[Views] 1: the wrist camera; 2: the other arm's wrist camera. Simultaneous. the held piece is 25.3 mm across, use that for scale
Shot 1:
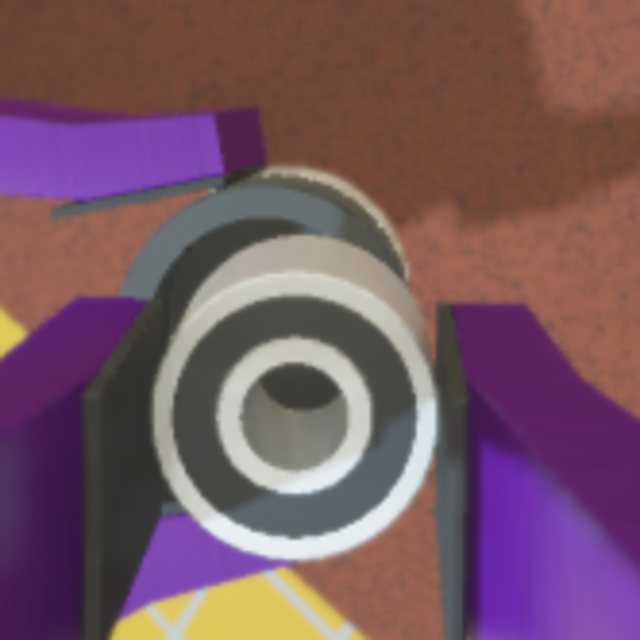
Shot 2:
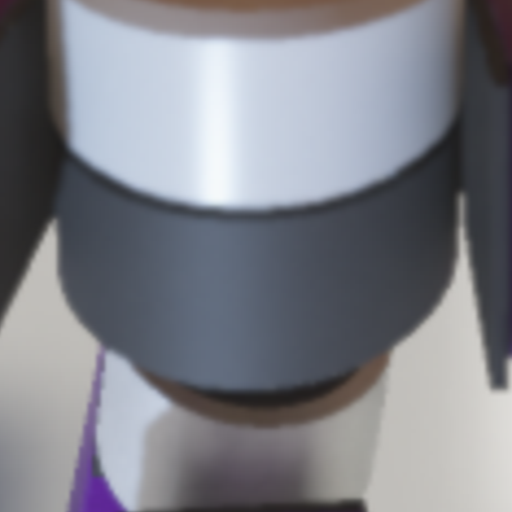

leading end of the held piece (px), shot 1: [303, 362]
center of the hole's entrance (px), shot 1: [262, 337]
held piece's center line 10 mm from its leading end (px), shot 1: [296, 405]
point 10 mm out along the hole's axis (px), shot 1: [251, 359]
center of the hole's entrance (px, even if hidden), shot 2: [260, 235]
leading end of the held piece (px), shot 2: [254, 311]
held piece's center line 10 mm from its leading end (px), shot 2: [240, 409]
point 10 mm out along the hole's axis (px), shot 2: [261, 342]
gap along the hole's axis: 11.3 mm
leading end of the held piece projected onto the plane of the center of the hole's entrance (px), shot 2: [253, 195]
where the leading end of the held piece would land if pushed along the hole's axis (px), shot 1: [311, 336]
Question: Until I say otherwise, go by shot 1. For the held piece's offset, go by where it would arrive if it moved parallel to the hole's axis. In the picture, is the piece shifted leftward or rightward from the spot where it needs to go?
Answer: It's shifted rightward.
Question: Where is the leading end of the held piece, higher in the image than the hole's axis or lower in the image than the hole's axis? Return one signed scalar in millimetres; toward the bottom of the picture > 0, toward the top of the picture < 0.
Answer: 0.0
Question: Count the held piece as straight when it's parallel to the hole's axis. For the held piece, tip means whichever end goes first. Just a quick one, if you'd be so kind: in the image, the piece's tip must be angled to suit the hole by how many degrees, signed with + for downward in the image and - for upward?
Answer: +8°
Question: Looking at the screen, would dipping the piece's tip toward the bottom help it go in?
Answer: Yes
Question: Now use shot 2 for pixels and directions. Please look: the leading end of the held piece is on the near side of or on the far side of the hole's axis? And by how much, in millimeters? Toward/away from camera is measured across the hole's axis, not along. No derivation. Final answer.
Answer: 5.3 mm to the far side
